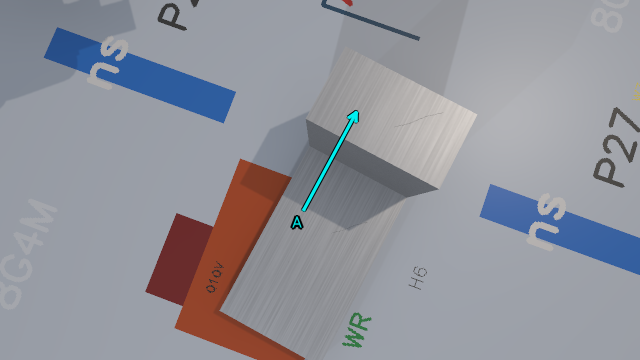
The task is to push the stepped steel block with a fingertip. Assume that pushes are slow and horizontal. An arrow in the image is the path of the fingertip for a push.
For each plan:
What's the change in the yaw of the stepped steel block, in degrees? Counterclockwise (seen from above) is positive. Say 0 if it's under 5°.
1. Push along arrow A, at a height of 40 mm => -28
